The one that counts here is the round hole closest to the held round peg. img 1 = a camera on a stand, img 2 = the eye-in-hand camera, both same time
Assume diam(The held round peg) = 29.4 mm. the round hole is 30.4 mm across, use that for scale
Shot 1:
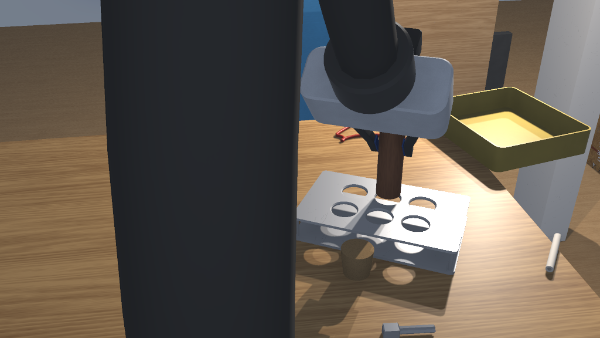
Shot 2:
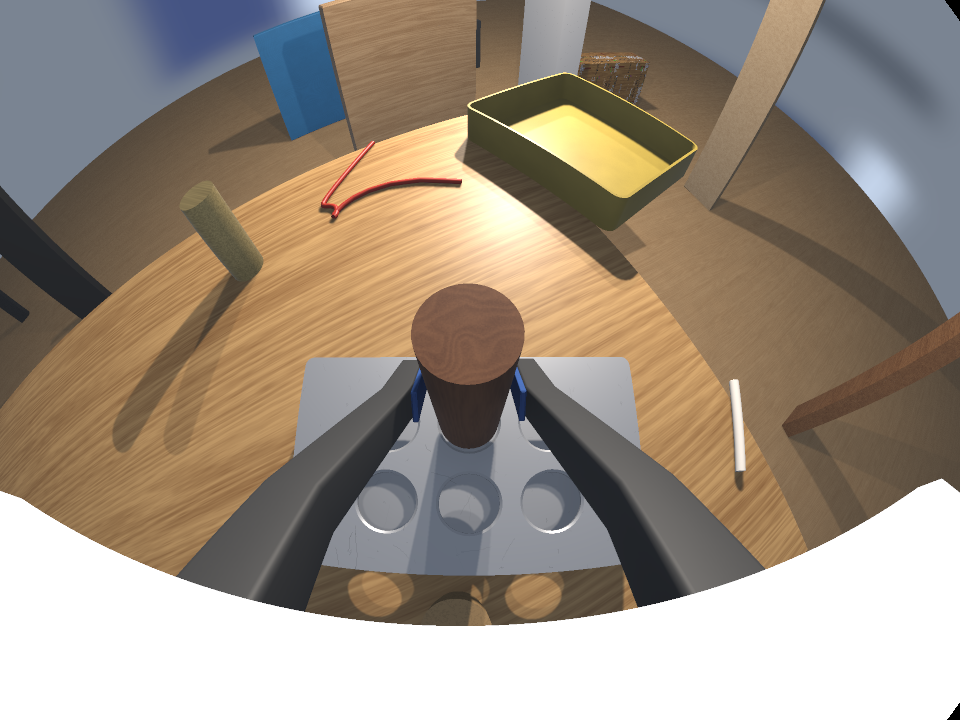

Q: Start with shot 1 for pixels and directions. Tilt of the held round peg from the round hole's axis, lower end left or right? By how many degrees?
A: 0°

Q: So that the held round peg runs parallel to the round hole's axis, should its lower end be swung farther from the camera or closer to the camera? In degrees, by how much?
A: 0°
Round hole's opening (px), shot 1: [387, 197]
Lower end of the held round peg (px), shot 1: [388, 192]
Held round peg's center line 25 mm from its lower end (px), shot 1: [389, 174]
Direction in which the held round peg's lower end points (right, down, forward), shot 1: [0.02, 0.87, 0.50]
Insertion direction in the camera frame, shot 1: [0.02, 0.87, 0.50]
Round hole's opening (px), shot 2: [469, 422]
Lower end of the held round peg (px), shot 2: [468, 419]
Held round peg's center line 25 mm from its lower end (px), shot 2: [468, 405]
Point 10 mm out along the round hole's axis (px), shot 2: [469, 417]
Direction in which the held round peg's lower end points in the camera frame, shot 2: [0.00, 0.39, 0.92]
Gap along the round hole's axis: 7.1 mm
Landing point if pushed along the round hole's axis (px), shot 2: [468, 422]
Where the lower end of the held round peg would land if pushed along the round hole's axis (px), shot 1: [387, 197]

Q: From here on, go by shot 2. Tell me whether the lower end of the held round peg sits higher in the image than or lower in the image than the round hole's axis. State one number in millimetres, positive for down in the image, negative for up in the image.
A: 0.4
